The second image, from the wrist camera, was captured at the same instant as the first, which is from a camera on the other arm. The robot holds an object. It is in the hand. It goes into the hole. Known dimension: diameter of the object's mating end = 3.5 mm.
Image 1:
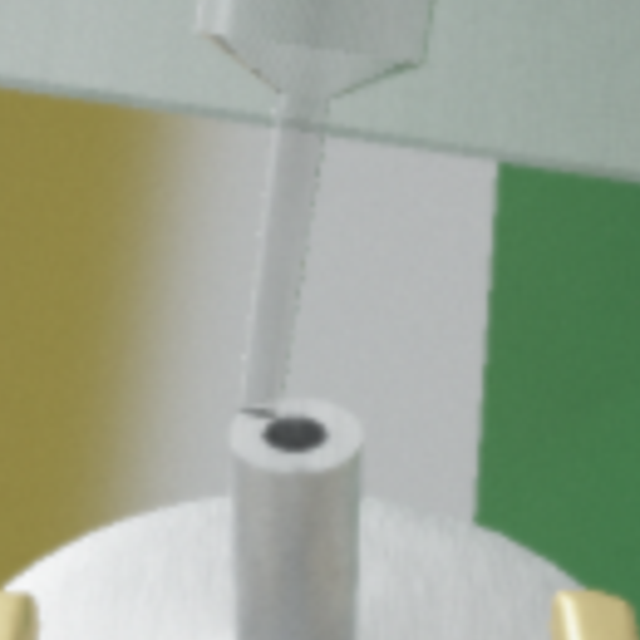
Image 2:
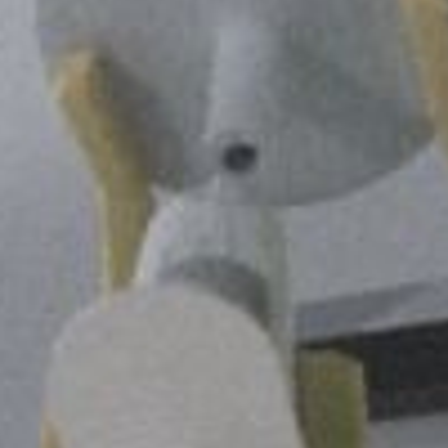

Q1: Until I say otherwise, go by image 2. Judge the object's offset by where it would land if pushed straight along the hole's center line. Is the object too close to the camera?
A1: No.
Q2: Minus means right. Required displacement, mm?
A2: -1.7 mm
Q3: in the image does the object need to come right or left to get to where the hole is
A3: right
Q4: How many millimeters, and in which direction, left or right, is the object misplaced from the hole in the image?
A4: 1.7 mm, left
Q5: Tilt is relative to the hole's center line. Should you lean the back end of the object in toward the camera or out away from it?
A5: away
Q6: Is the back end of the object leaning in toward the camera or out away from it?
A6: toward
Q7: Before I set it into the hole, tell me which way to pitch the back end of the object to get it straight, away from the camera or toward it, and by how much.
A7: Away from the camera by 22°
